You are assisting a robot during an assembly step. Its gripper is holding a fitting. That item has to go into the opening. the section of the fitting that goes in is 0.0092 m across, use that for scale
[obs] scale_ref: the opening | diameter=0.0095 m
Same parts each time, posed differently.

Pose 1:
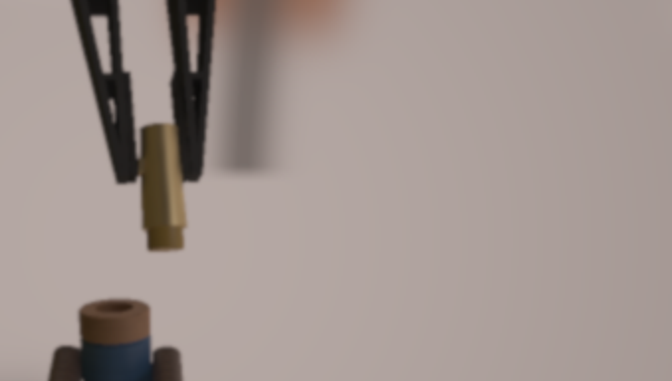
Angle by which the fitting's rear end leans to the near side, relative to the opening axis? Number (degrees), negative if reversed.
-17

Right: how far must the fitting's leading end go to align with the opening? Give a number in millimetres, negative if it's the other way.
-13.1
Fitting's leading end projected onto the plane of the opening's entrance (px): [167, 302]

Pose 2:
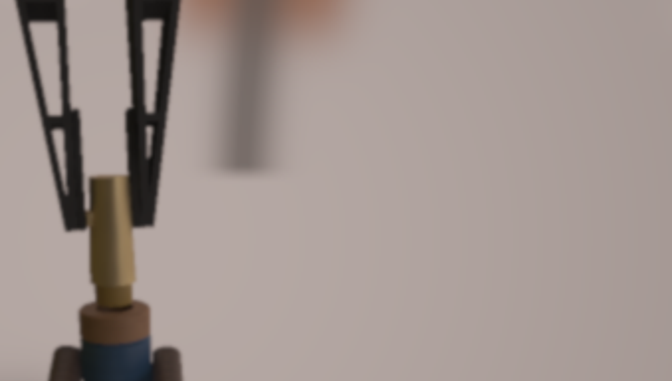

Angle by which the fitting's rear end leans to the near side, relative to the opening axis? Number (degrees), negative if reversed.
0

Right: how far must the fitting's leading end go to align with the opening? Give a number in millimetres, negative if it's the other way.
0.0
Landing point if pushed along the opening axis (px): [114, 307]

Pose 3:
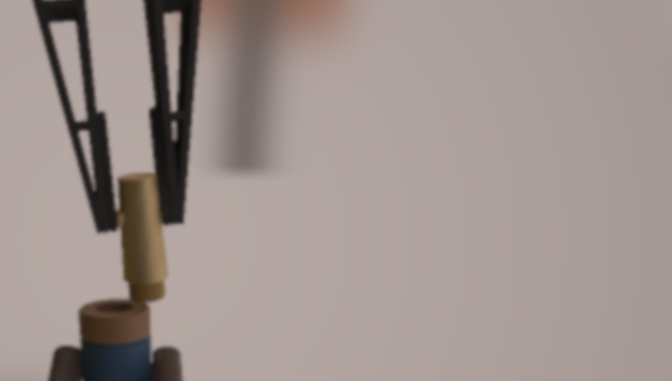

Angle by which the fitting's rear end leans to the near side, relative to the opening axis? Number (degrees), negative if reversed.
5

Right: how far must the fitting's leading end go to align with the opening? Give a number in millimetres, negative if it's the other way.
-8.3
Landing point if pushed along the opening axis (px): [147, 300]

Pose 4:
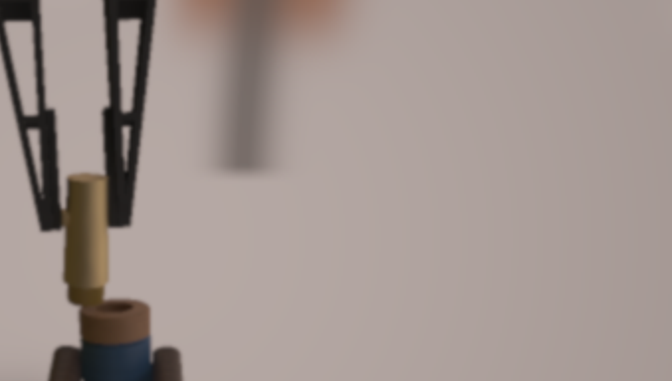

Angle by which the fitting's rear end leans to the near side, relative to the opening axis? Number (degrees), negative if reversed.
8

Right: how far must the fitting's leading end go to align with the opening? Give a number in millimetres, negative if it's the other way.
6.9
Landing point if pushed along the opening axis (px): [86, 306]

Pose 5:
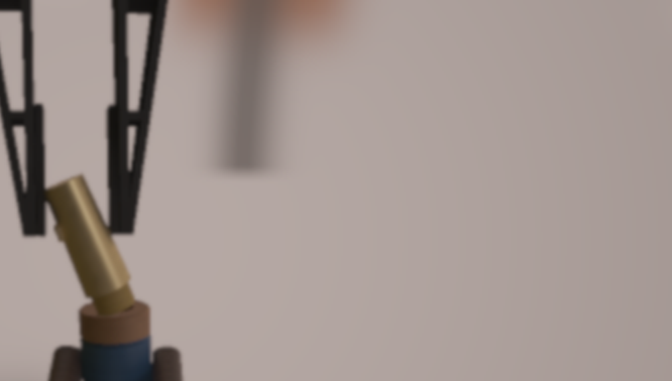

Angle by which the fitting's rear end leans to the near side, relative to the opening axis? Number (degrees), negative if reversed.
1

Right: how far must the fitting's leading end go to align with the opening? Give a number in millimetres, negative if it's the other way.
-0.7
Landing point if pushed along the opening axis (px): [117, 320]
